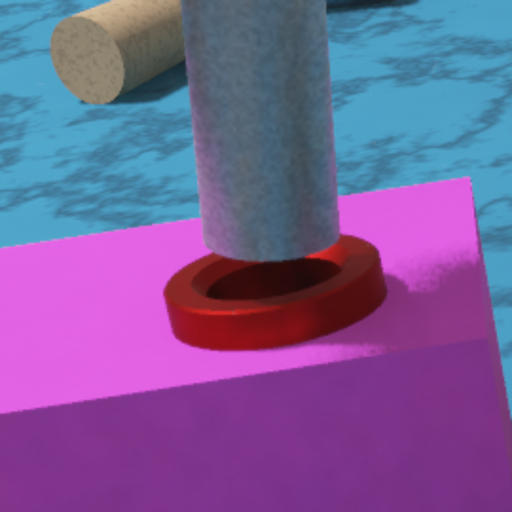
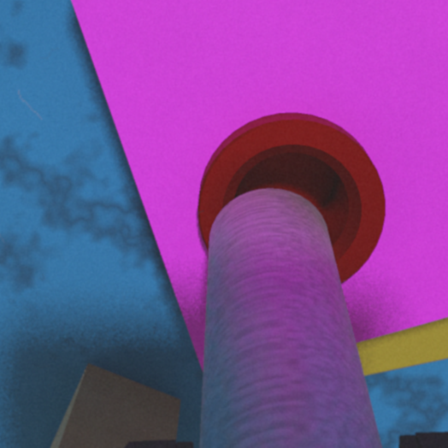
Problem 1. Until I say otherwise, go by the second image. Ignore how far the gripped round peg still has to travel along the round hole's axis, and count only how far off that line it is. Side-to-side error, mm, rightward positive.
-4.3 mm

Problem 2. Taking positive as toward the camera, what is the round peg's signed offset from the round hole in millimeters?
-2.1 mm

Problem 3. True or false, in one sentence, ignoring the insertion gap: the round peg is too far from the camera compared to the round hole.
True, it is too far from the camera.

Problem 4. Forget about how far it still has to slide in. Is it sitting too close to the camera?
No

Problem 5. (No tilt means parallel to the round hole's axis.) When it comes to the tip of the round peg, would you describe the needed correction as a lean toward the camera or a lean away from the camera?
Away
